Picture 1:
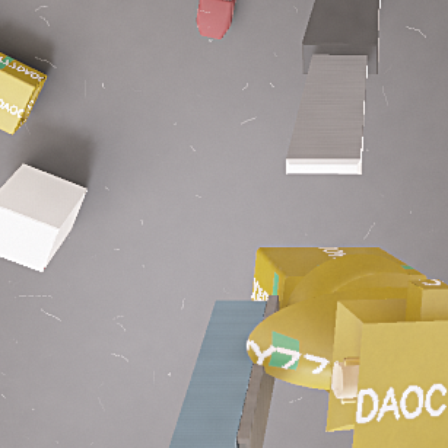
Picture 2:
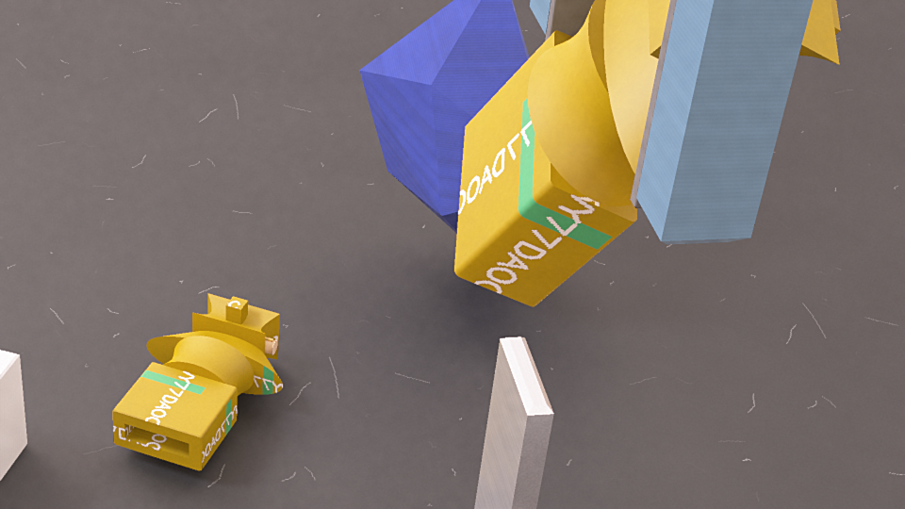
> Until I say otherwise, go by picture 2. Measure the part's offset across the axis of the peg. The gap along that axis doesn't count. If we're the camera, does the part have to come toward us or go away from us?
away from us

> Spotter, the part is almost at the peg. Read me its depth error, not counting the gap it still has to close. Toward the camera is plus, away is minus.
+3.9 mm

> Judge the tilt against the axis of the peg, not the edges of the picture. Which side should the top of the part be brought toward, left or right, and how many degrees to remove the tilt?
Left, 28°

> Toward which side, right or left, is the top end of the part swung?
right

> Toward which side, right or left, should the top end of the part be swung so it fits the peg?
left

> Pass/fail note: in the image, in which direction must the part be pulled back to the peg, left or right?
Right

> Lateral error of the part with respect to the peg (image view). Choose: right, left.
Left

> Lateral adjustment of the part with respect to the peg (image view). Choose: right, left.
Right

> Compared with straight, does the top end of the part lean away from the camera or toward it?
toward

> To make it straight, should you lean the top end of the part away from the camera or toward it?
away

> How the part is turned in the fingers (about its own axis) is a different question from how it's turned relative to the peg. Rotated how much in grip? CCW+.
-5°

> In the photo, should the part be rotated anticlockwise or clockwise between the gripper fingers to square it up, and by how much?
It should be rotated 5° anticlockwise between the fingers.

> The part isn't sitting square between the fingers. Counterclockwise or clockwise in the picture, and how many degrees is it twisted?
Clockwise, 5°

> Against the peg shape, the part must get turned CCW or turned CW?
CCW
